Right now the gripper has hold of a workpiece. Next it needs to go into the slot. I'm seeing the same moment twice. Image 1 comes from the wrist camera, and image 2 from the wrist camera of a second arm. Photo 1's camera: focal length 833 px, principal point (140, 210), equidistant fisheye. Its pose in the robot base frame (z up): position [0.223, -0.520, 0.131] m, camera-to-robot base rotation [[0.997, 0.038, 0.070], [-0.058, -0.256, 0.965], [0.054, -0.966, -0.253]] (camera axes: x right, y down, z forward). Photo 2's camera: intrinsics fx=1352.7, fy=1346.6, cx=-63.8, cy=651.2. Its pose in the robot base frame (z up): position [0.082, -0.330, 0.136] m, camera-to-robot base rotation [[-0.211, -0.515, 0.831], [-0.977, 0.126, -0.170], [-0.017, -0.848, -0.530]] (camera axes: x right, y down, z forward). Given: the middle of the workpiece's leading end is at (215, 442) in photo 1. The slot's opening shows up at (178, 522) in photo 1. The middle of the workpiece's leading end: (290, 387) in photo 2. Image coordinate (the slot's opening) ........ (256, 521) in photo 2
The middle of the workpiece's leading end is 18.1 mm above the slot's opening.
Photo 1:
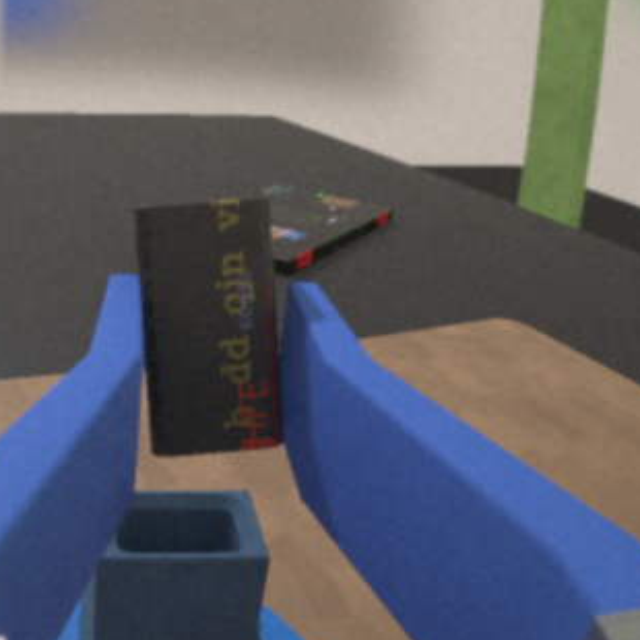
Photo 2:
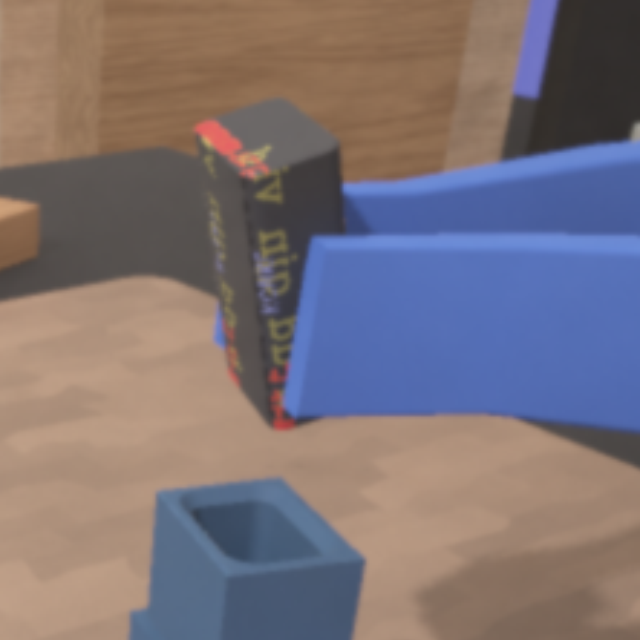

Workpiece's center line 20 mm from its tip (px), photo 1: (207, 311)
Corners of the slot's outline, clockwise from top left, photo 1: (115, 499), (232, 499), (245, 544), (118, 545)
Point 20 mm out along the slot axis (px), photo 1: (188, 416)
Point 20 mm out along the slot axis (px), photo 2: (272, 387)
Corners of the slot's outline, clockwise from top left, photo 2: (186, 496), (269, 487), (331, 548), (241, 559)
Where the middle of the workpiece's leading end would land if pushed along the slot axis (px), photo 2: (275, 506)
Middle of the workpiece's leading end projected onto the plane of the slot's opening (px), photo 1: (204, 538)

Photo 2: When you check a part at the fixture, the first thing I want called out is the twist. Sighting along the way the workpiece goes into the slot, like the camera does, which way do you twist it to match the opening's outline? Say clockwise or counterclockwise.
counterclockwise

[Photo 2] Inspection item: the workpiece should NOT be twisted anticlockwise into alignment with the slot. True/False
False

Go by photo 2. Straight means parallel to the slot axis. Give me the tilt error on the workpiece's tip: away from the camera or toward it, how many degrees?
Away from the camera, 13°

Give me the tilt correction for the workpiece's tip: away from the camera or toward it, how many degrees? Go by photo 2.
Toward the camera, 13°

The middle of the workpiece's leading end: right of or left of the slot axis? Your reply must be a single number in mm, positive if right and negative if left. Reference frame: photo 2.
2.4

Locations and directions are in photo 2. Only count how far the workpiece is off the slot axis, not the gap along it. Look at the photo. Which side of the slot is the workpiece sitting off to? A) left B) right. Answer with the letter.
B

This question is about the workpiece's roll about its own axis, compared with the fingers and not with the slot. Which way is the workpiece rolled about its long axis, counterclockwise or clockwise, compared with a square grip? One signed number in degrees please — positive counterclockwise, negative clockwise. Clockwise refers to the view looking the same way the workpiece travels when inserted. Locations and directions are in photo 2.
-1

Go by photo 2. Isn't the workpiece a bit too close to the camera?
No
